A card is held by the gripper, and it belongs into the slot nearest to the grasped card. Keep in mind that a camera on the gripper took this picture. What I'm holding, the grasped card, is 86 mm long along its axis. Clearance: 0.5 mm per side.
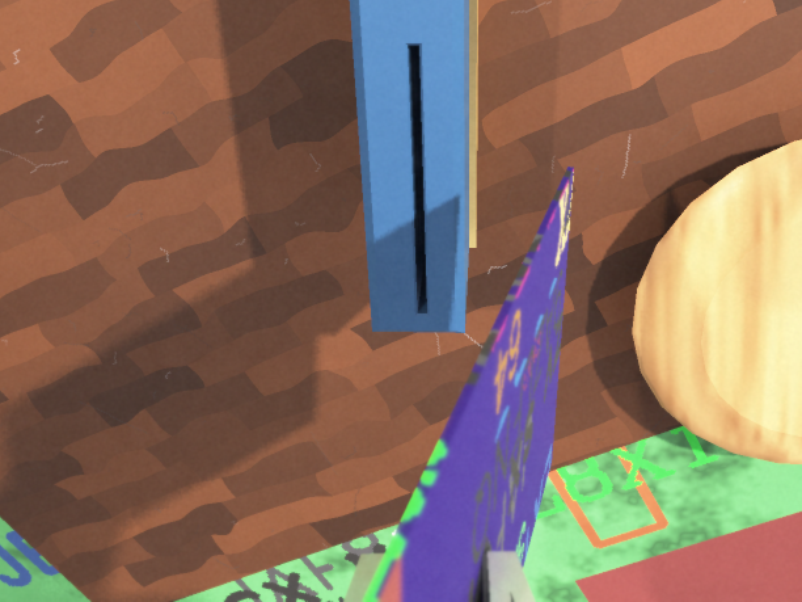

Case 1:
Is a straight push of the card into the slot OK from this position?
No. Swing the card's rear end 13.3° right and 6.9° away from the camera, pivoting on its leading end. Move the card 25 mm left and 10 mm toward the camera. Then guide it straight in.

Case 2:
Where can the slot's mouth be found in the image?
(418, 191)

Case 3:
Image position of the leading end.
(559, 324)

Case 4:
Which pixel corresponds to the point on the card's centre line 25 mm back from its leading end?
(530, 412)

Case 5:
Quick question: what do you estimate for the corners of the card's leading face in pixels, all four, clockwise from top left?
(567, 174), (573, 175), (552, 454), (547, 453)

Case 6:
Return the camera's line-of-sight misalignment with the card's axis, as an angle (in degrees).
30.3°

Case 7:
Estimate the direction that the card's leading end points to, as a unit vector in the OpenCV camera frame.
[0.26, -0.36, 0.89]

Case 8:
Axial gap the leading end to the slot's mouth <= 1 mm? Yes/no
no

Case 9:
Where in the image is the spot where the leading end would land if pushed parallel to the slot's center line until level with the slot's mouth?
(550, 241)
